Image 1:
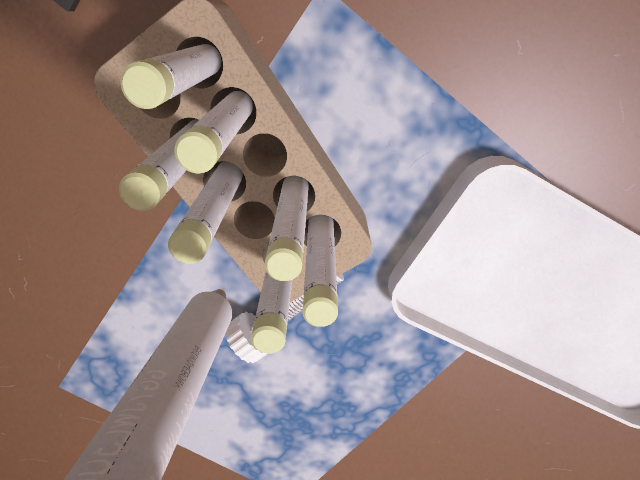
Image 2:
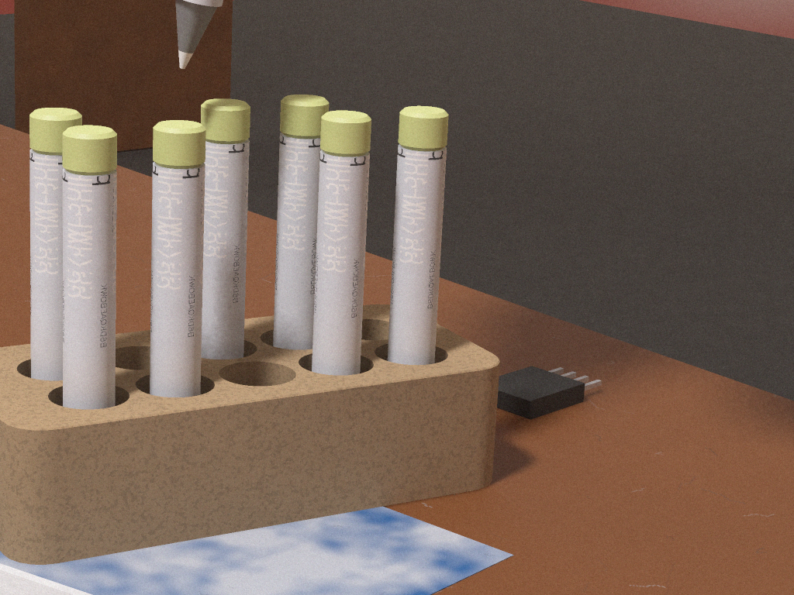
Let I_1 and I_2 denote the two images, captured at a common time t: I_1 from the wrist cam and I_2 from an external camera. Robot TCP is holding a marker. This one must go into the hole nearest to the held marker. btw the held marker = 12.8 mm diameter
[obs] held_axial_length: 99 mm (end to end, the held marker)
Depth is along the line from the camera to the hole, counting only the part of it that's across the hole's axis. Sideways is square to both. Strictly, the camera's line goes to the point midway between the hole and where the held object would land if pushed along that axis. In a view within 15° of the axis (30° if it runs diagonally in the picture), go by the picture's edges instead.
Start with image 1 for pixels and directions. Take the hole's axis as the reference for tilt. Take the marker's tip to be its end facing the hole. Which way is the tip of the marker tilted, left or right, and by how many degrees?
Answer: Right, 4 degrees
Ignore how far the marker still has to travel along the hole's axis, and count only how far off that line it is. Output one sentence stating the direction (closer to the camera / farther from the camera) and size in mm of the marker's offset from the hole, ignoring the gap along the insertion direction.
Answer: The marker is 9.5 mm closer to the camera.
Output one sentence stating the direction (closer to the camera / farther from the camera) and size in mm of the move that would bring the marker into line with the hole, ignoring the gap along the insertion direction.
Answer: Move it 9.5 mm farther from the camera.
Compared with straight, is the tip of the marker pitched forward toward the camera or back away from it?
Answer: The tip is pitched back away from the camera.
